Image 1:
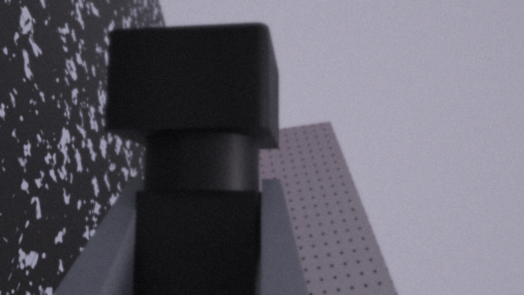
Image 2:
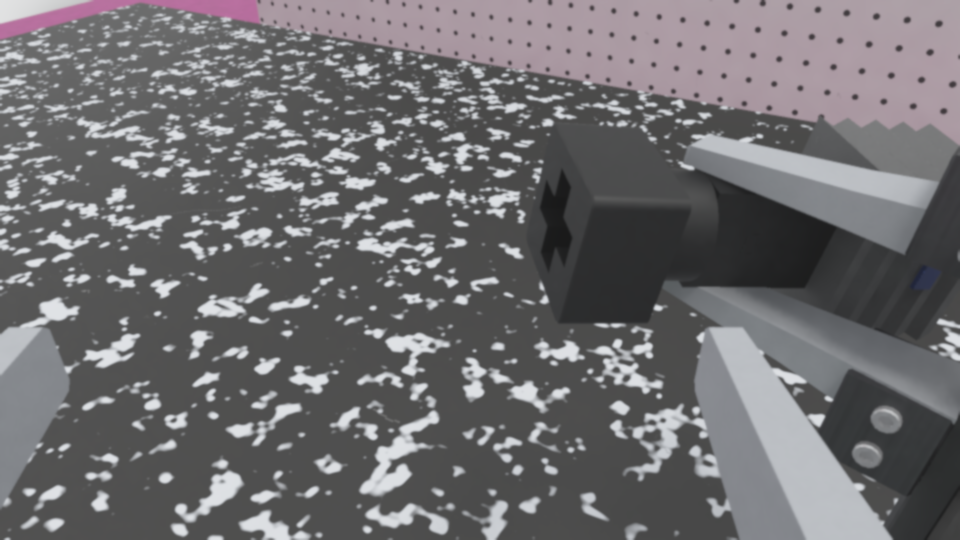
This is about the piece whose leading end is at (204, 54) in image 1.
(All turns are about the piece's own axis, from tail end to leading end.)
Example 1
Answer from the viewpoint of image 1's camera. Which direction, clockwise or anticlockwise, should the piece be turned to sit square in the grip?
Clockwise
